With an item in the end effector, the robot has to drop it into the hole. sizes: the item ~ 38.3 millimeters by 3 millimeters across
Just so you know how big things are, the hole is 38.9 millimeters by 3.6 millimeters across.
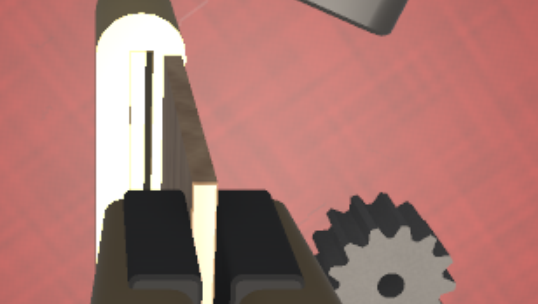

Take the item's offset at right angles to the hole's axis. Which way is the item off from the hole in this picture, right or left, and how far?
Right, 5.0 mm

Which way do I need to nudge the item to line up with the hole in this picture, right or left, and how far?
Left, 5.0 mm
